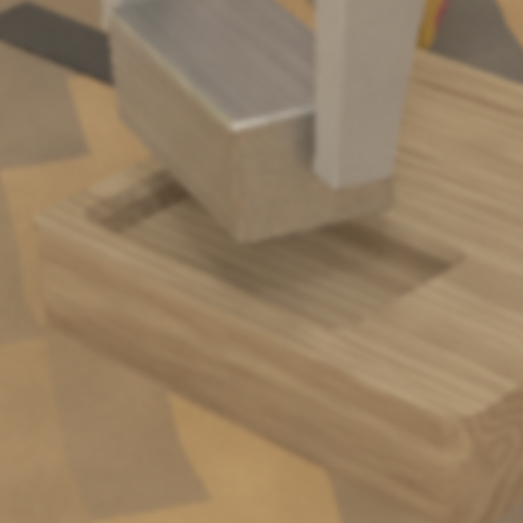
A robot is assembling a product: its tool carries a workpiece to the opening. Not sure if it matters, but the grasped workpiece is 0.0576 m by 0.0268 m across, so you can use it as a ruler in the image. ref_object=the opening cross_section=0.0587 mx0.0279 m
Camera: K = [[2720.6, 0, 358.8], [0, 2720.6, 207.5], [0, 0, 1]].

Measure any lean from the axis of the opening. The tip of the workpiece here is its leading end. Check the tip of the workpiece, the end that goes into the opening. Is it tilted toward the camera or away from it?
Toward the camera
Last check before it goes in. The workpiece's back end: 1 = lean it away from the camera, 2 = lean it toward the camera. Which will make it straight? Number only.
2
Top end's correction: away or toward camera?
toward
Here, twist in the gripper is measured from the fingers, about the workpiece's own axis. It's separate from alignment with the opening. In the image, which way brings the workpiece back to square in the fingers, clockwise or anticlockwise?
anticlockwise
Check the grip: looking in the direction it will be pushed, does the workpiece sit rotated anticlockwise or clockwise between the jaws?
It sits rotated clockwise between the jaws.
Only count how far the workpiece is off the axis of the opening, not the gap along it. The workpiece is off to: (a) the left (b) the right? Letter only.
a
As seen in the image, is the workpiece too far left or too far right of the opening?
Too far left
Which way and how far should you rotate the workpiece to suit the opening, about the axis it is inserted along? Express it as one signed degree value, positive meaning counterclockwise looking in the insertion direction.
+22°
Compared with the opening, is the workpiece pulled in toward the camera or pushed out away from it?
Pushed out
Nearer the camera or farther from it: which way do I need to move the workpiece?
Nearer the camera.
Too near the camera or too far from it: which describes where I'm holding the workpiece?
Too far from it.
